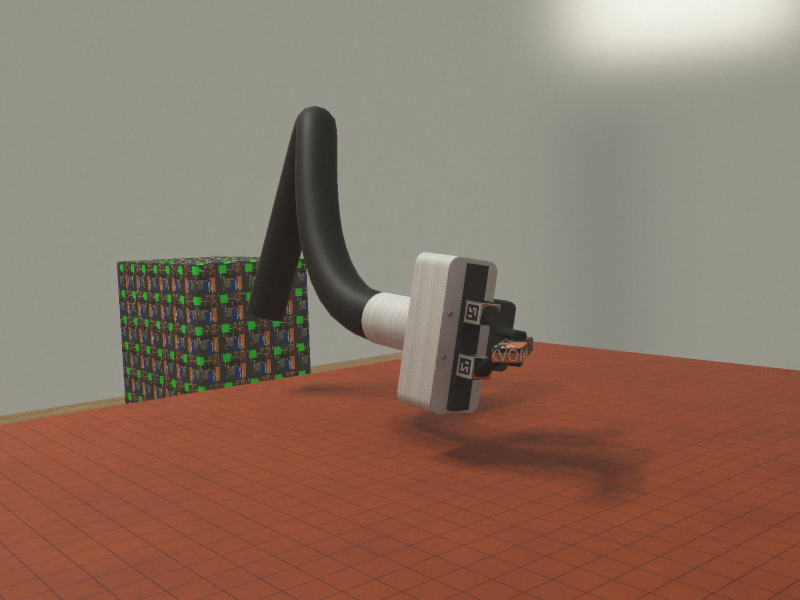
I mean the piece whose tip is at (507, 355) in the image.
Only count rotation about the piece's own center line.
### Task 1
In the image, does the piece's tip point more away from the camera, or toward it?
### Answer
Toward
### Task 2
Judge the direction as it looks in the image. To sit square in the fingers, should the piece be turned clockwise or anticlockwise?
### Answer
Clockwise
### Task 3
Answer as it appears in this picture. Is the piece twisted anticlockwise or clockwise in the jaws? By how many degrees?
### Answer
Anticlockwise, 9°
